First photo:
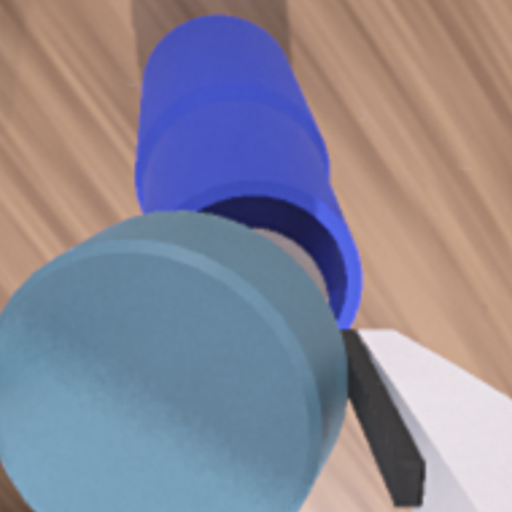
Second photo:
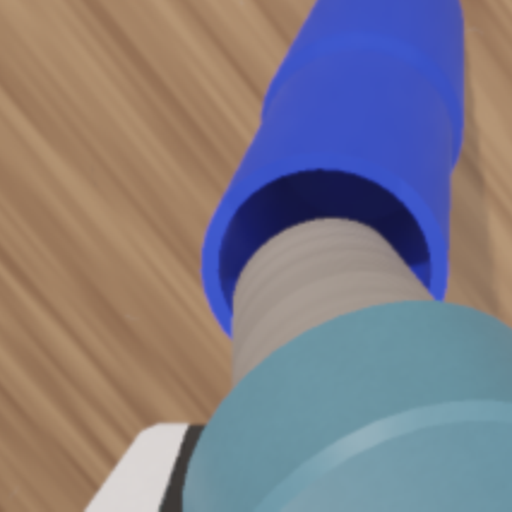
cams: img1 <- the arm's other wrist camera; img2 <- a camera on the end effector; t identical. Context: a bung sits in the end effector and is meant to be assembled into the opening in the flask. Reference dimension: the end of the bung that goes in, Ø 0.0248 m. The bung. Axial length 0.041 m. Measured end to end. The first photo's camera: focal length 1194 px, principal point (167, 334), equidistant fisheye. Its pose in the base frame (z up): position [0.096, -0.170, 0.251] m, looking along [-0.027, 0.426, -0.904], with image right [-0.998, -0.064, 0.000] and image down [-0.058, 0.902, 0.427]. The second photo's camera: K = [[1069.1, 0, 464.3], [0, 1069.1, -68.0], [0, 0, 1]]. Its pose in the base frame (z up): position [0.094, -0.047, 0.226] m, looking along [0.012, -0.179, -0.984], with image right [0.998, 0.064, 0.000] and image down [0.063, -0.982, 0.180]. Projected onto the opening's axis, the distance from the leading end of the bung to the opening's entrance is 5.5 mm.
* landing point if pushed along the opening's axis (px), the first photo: (251, 285)
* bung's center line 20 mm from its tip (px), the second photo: (361, 416)
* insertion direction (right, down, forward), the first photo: [0.00, -0.43, 0.90]
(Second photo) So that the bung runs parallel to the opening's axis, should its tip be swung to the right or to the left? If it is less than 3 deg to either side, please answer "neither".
right
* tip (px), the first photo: (254, 302)
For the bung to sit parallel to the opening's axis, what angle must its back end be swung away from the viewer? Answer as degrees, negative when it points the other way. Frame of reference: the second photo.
-2
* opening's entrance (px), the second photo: (324, 269)
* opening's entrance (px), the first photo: (251, 287)
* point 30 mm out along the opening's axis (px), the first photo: (269, 397)
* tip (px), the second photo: (318, 294)
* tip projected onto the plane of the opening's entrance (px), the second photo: (324, 270)
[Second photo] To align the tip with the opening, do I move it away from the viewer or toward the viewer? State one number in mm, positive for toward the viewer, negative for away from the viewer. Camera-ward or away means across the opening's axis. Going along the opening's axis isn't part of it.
0
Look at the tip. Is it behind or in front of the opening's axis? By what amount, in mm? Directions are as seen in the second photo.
0 mm
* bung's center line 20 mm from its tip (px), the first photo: (206, 352)
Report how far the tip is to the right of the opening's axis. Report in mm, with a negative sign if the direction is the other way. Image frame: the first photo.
0
